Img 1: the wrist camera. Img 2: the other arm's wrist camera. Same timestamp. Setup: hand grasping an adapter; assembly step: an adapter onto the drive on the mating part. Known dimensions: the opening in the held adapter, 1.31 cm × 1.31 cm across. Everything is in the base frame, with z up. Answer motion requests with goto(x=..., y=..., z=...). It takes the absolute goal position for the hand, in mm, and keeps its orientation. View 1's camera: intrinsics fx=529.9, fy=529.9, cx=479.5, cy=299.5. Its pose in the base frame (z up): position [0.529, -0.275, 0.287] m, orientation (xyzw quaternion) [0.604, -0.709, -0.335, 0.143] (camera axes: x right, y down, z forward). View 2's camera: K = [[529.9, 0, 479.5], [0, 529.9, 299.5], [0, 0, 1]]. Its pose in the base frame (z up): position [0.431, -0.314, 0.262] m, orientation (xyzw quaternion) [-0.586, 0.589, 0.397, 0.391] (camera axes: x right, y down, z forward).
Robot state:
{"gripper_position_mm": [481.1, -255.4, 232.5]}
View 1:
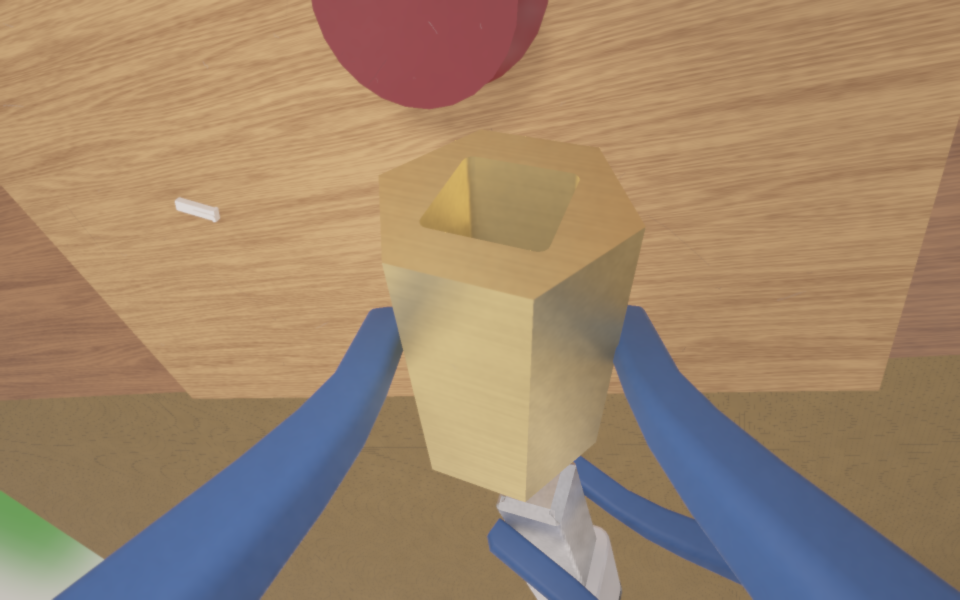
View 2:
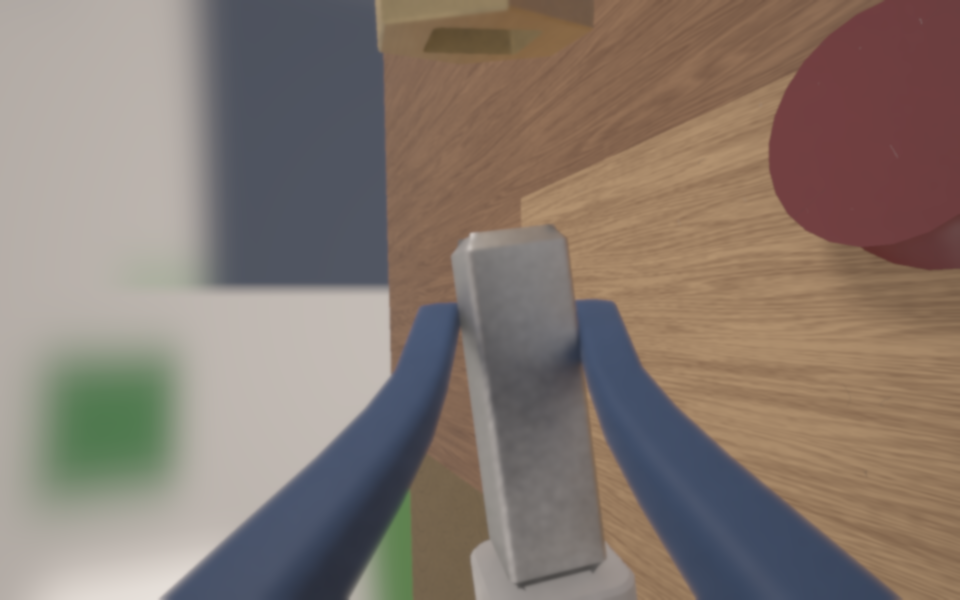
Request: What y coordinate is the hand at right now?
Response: -255.4 mm

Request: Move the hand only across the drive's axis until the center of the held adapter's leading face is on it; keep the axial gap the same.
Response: goto(x=481.1, y=-255.5, z=232.6)
